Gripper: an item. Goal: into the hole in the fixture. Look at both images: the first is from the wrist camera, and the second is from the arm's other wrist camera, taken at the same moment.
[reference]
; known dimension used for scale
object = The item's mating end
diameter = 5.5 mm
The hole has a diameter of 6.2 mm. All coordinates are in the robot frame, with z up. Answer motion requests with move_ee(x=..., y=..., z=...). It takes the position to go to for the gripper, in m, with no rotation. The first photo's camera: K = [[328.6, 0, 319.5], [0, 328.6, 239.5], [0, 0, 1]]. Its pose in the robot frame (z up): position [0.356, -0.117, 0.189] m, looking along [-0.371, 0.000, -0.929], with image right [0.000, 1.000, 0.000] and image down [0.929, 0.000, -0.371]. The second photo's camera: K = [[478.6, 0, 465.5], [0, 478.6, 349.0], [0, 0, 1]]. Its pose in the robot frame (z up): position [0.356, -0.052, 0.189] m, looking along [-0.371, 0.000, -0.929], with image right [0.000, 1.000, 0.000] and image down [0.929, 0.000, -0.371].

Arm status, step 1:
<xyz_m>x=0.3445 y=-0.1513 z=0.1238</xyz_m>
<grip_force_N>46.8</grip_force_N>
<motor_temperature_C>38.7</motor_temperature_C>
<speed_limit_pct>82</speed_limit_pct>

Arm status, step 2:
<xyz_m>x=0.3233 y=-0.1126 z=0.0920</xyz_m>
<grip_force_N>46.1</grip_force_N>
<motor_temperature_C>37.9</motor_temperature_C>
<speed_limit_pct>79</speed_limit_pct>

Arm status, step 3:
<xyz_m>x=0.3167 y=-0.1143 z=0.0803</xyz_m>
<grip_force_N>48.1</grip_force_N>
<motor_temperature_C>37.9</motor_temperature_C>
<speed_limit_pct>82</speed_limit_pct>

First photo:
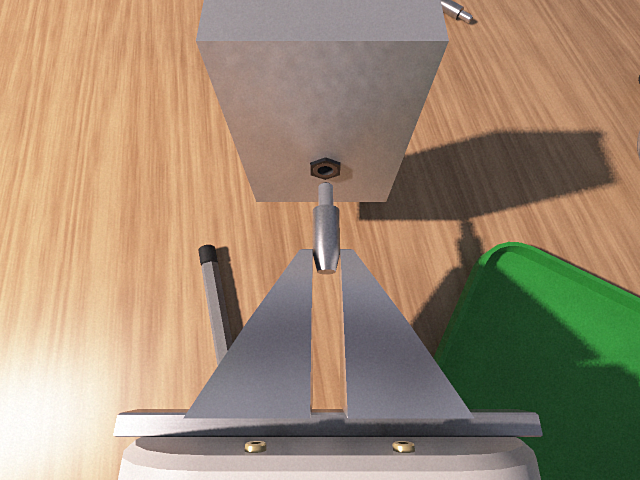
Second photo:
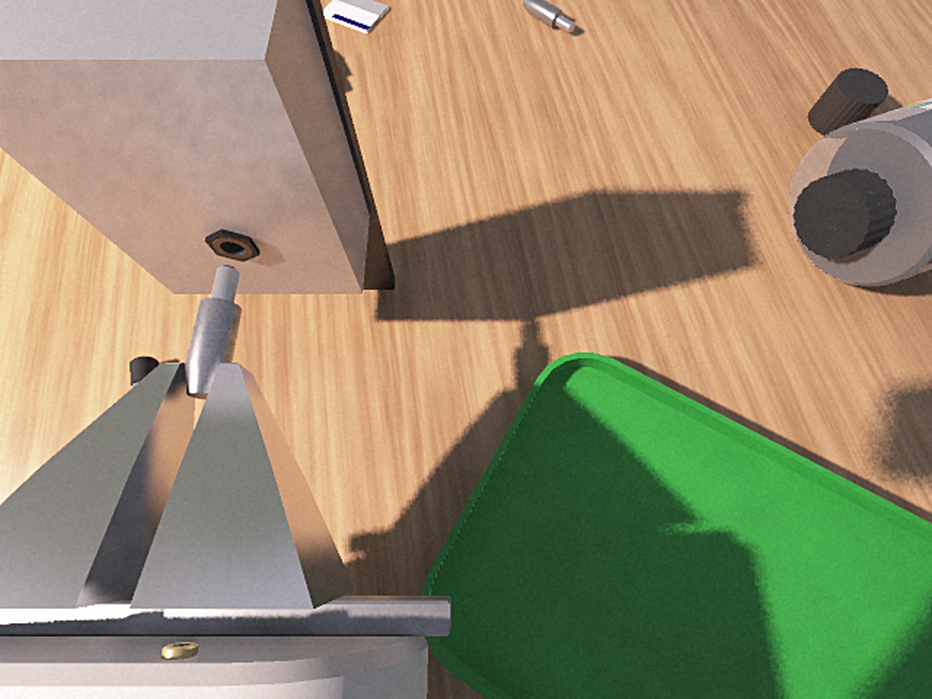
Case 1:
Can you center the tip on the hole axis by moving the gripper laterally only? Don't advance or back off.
move_ee(x=0.3167, y=-0.1144, z=0.0804)

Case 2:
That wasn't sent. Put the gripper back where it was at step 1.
move_ee(x=0.3445, y=-0.1513, z=0.1238)

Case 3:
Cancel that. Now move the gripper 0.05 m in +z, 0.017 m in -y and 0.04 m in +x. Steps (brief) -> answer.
Now at x=0.3167 y=-0.1143 z=0.0803
Move by x=0.0400 y=-0.0170 z=0.0500
x: 0.3167 + 0.0400 = 0.3567
y: -0.1143 - 0.0170 = -0.1313
z: 0.0803 + 0.0500 = 0.1303
=> move_ee(x=0.3567, y=-0.1313, z=0.1303)

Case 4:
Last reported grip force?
48.1 N
